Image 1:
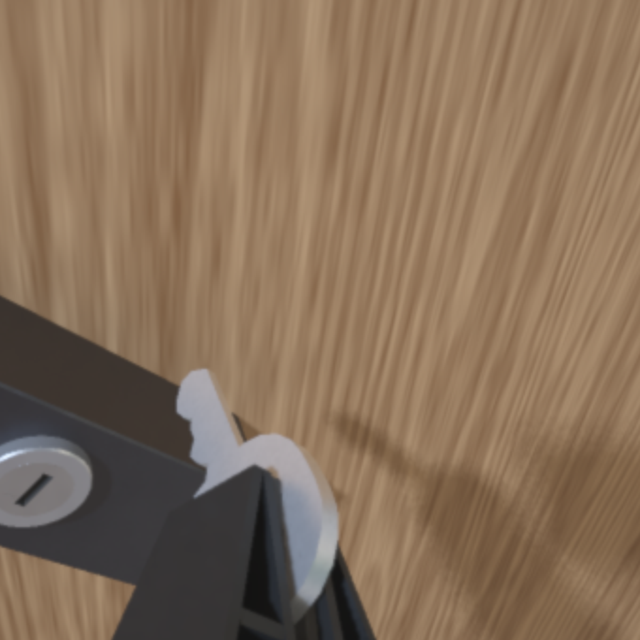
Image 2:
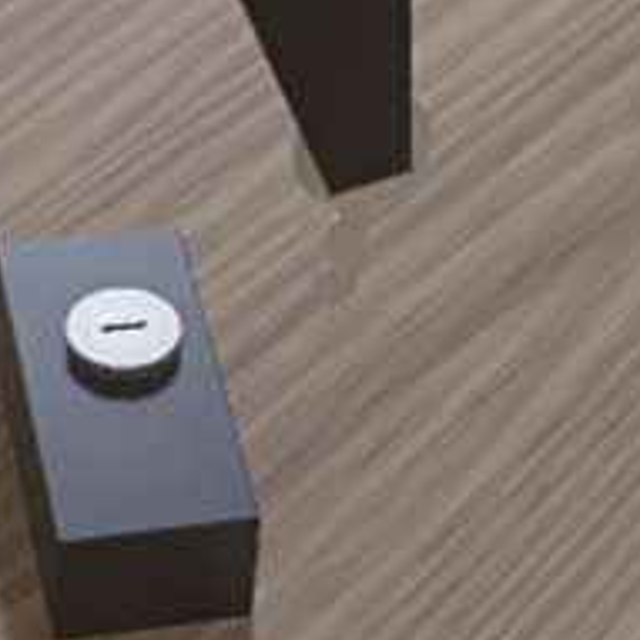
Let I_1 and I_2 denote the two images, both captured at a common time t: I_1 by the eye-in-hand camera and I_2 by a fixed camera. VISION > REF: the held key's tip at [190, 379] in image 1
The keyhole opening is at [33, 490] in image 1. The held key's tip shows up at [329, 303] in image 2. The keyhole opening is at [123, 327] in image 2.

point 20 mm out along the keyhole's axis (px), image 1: [37, 587]
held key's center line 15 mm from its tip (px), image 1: [210, 433]
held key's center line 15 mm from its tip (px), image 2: [342, 239]
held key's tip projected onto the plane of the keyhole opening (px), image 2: [328, 319]
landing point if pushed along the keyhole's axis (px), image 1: [185, 362]
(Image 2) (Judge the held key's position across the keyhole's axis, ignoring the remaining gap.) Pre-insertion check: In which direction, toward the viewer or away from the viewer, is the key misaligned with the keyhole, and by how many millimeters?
Away from the viewer, 5.6 mm
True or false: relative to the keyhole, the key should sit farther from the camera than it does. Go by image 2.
False
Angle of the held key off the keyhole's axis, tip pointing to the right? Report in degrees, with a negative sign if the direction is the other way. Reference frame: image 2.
-5
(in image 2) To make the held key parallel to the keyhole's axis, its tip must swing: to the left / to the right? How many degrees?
5 degrees right
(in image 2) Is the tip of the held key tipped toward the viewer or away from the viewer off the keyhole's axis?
toward
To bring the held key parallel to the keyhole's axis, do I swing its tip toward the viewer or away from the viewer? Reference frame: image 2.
away
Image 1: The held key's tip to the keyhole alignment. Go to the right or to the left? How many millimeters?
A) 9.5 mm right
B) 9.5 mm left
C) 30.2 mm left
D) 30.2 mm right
C
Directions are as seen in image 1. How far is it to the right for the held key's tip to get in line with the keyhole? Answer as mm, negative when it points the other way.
-30.2
